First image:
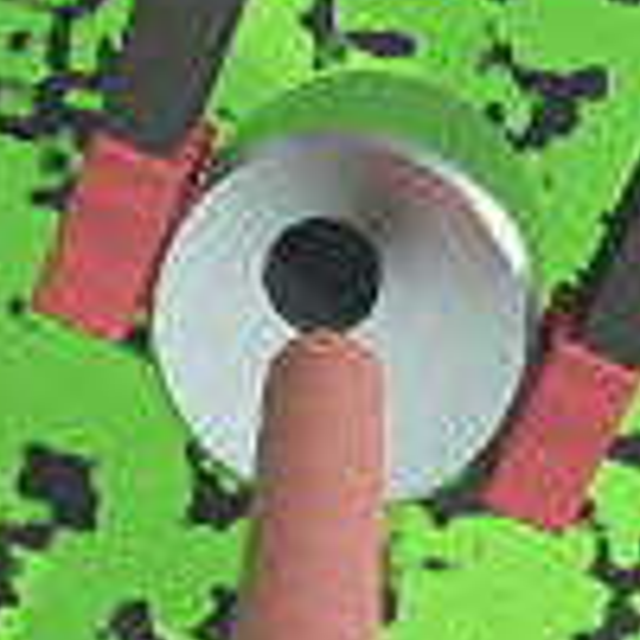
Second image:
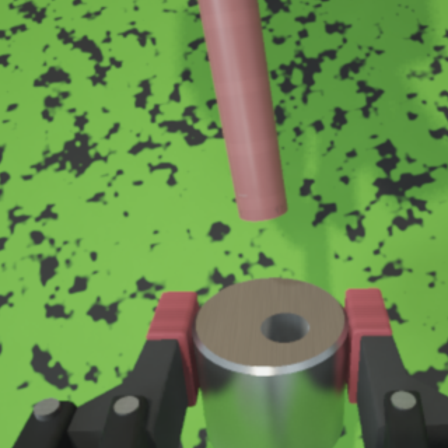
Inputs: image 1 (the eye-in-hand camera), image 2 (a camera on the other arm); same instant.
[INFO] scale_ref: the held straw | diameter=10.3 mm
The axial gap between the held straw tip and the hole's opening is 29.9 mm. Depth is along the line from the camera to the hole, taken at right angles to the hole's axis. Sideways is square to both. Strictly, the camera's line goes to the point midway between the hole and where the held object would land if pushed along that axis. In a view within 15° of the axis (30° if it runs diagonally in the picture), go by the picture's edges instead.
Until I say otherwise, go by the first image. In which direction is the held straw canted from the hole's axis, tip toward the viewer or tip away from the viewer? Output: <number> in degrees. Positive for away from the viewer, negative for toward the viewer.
-5.7
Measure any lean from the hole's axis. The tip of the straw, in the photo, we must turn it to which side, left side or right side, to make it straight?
right
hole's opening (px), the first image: (322, 277)
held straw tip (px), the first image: (324, 387)
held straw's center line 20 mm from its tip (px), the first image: (316, 493)
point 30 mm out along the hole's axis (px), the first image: (285, 363)
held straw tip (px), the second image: (263, 212)
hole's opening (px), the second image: (284, 327)
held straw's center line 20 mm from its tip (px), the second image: (247, 113)
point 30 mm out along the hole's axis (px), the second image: (281, 212)
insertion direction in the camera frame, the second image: [0.01, 0.84, 0.54]
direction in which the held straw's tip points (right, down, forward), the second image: [0.13, 0.88, 0.46]
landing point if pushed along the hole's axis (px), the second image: (269, 326)
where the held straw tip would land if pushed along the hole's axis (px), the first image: (356, 298)
